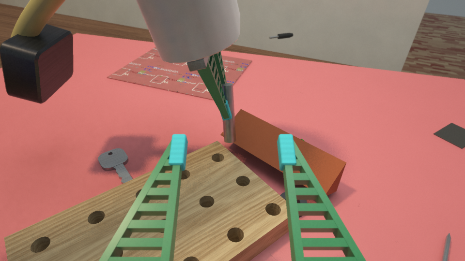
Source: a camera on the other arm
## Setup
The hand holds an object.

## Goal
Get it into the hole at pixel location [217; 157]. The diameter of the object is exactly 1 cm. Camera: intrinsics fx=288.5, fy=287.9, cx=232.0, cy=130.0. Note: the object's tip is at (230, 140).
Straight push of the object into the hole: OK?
No. Tilt the object's back end 4 degrees to the right and 15 degrees nearer to the camera, pivoting on its tip. Shift the object 10 mm to the left and 9 mm nearer to the camera. Then slide it straight in.
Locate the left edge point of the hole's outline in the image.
(211, 157)
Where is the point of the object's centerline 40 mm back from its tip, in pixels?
(226, 93)
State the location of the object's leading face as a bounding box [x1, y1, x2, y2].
[224, 138, 236, 142]
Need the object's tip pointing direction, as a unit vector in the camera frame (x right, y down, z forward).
[0.06, 0.93, 0.37]
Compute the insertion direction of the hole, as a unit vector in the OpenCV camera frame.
[-0.02, 0.80, 0.60]
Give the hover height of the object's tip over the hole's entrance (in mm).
11 mm
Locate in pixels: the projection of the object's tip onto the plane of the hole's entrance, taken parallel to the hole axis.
(229, 150)
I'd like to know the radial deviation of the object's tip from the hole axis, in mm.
14 mm
